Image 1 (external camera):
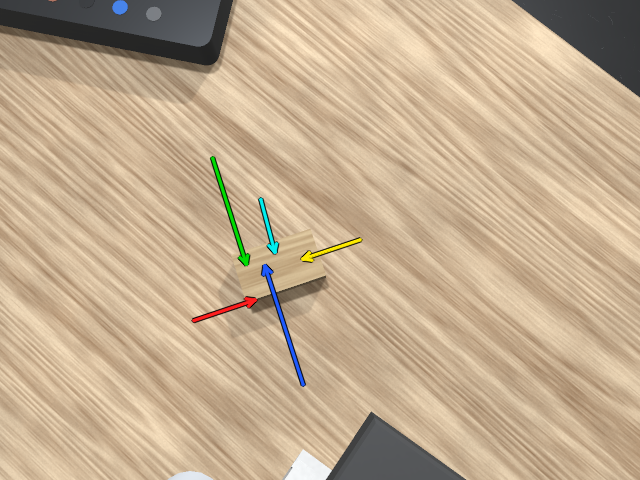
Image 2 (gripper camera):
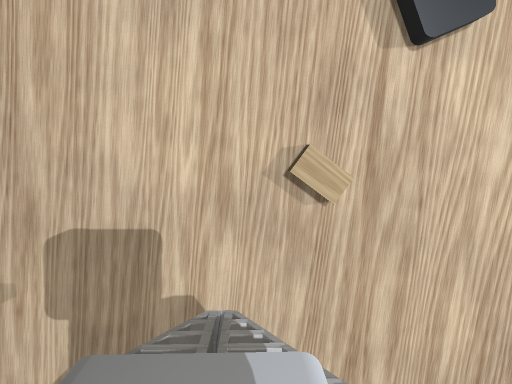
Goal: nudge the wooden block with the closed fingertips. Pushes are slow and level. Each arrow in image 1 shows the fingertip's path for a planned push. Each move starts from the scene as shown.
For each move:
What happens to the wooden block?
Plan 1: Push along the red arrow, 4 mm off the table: It slides, and turns counterclockwise by about 20° (seen from above).
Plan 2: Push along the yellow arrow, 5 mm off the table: It slides along with almost no turn.
